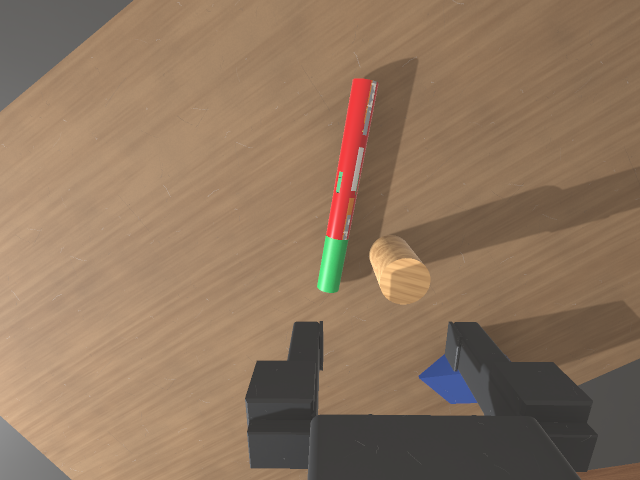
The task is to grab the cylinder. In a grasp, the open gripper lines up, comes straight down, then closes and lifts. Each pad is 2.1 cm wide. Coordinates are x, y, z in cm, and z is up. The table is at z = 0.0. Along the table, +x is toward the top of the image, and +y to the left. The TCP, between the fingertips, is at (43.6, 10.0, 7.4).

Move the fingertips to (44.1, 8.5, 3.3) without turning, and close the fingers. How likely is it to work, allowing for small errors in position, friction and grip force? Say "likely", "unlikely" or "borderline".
borderline
